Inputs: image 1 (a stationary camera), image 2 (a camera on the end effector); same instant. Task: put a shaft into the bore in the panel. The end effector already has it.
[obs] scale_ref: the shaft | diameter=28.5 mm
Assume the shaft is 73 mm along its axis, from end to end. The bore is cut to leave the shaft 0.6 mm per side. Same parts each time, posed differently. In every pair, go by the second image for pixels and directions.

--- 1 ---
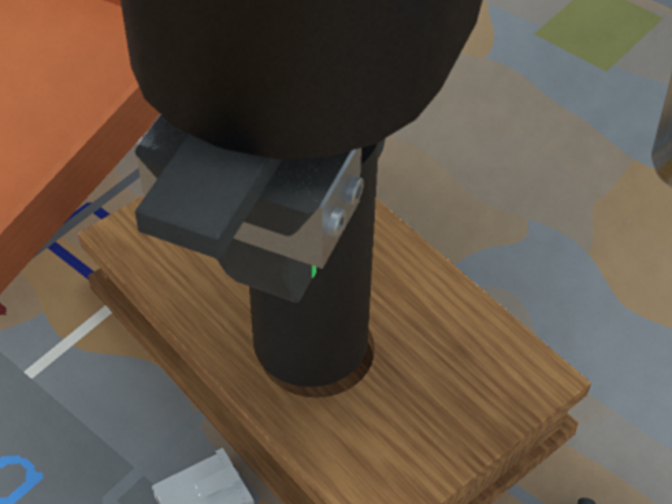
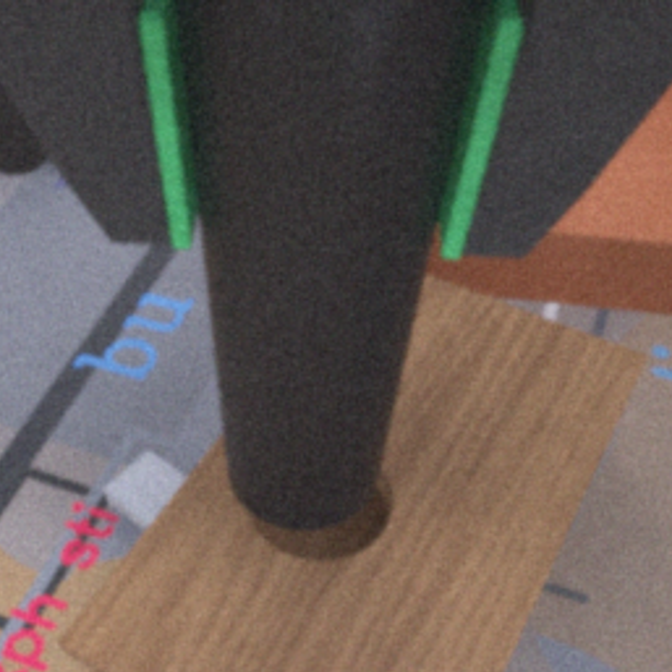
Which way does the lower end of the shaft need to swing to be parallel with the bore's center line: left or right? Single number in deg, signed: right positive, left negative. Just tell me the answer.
0

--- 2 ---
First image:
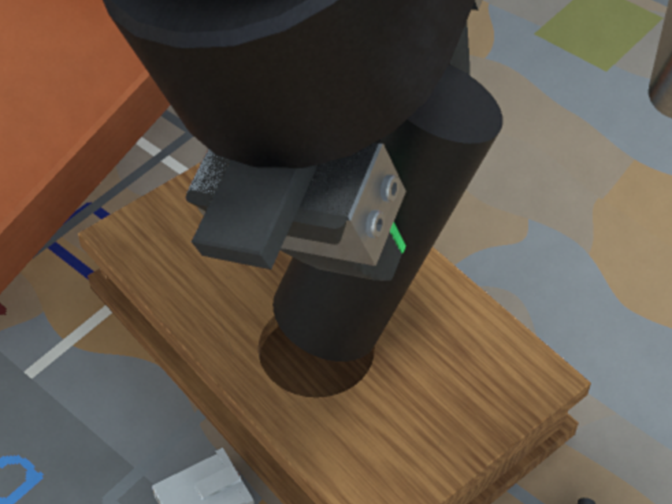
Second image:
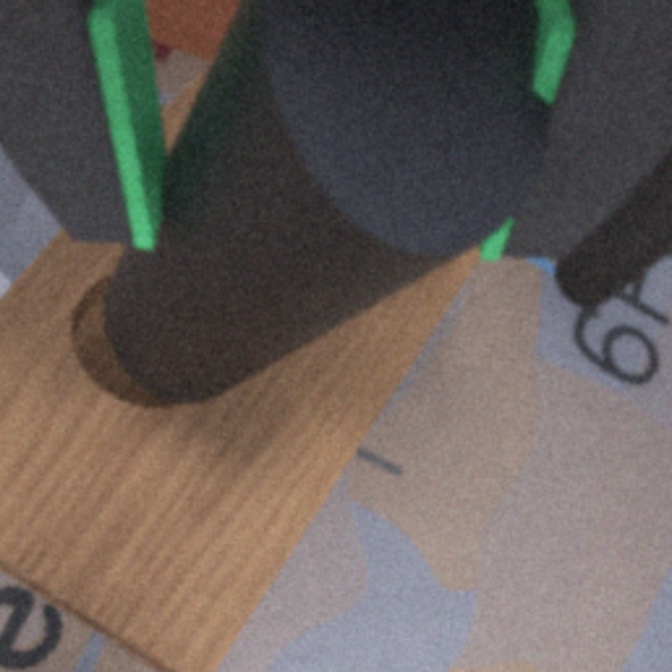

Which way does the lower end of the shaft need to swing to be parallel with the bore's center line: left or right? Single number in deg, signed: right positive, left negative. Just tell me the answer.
13

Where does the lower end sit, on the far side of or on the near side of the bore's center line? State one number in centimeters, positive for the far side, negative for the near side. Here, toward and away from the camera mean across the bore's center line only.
-0.06

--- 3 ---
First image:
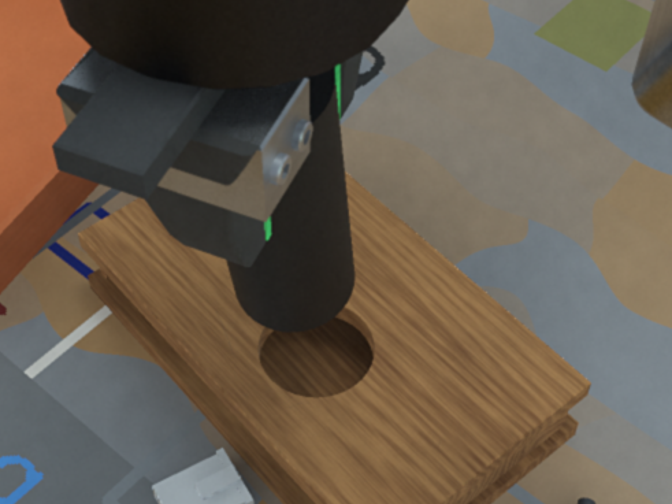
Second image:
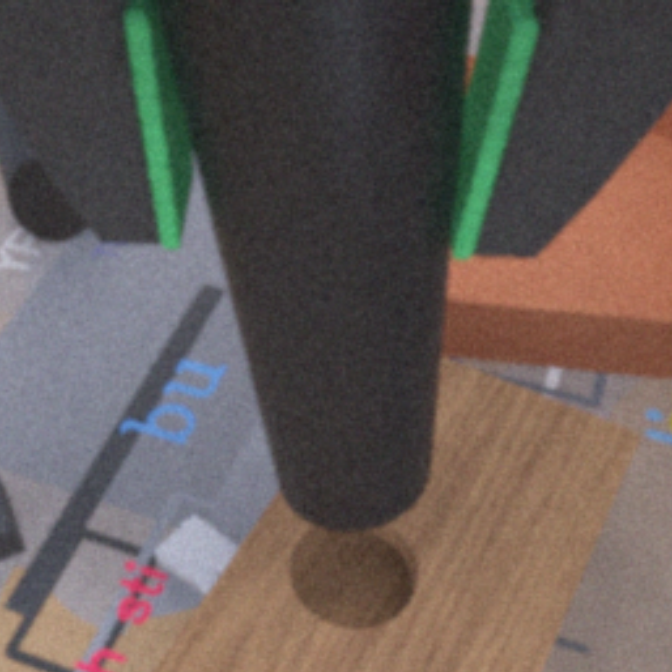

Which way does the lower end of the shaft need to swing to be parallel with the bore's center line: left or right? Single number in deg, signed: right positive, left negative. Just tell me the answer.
-9

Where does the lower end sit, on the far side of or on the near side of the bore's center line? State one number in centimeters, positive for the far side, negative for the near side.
0.34

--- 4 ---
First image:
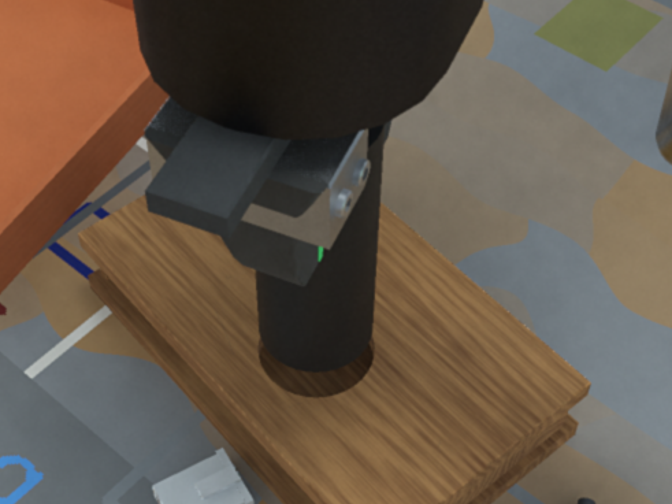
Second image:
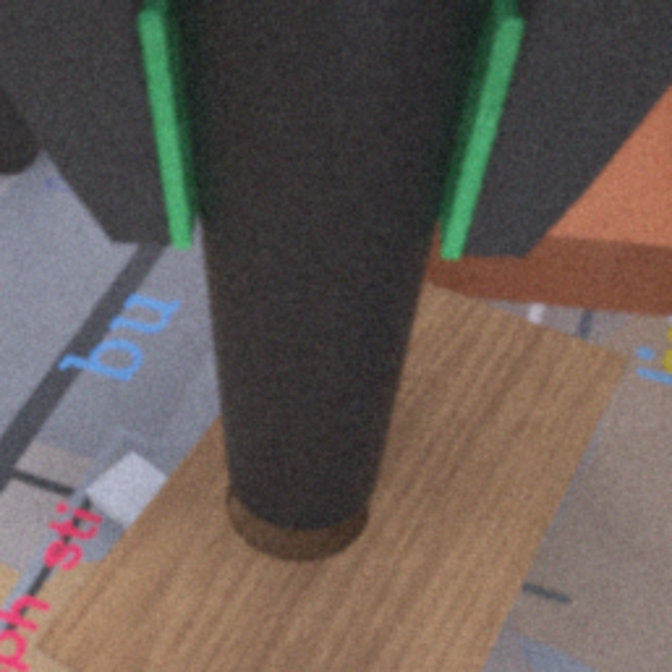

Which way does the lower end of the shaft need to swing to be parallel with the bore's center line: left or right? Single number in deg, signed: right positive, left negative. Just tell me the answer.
0

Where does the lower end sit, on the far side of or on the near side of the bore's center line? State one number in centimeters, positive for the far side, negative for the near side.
0.03

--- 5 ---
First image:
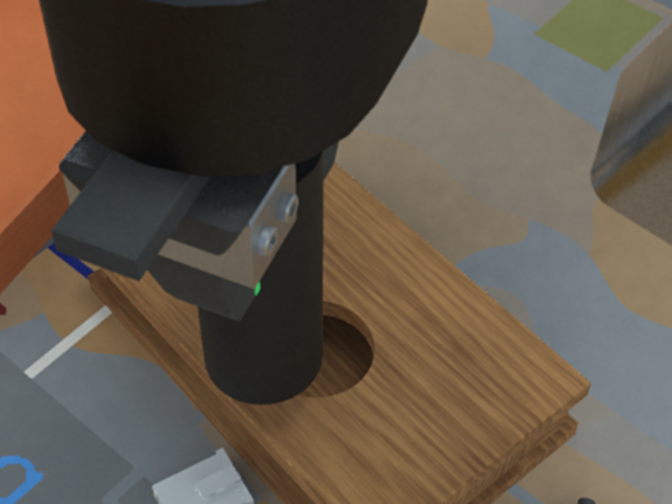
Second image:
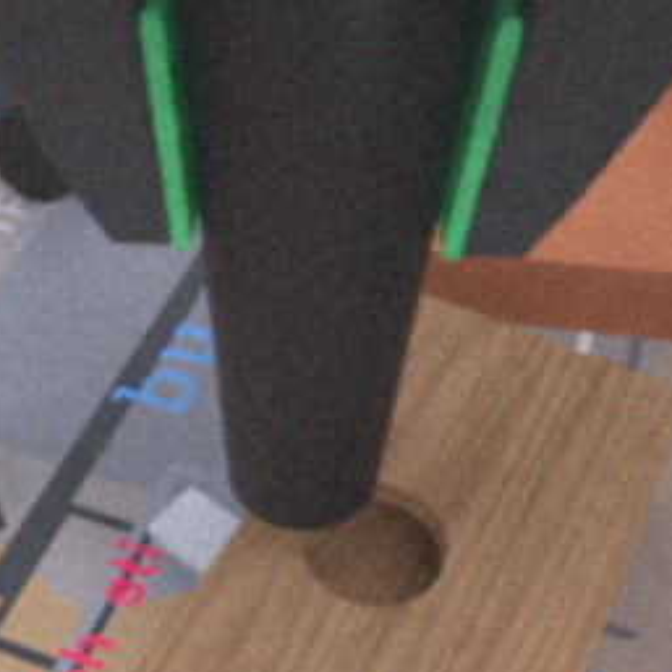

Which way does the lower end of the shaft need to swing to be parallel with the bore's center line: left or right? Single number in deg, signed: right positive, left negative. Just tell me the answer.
0

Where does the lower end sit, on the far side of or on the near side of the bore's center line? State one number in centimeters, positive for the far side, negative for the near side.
0.55

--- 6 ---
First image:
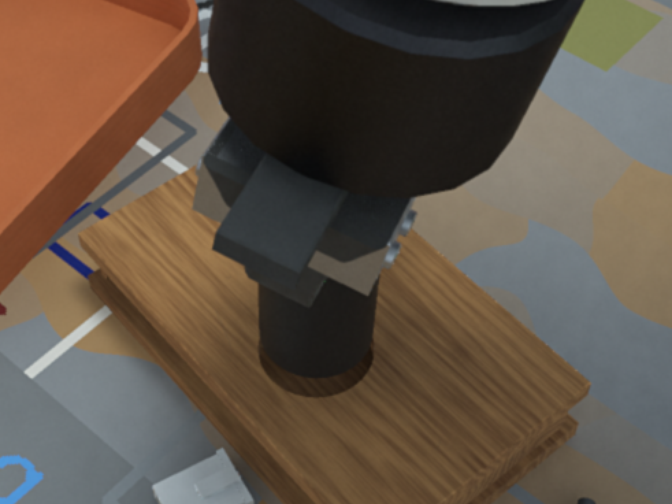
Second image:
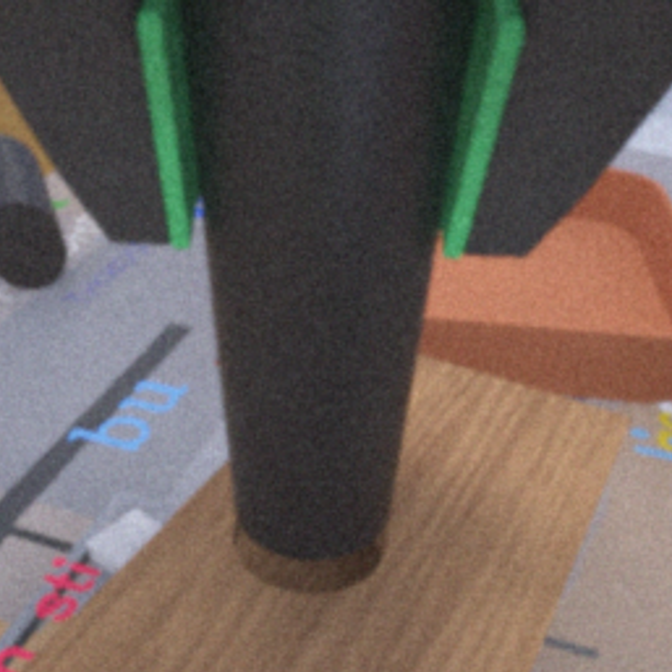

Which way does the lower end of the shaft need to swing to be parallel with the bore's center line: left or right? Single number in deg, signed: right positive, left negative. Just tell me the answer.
-2

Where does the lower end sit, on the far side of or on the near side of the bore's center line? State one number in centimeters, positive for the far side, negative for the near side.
0.00
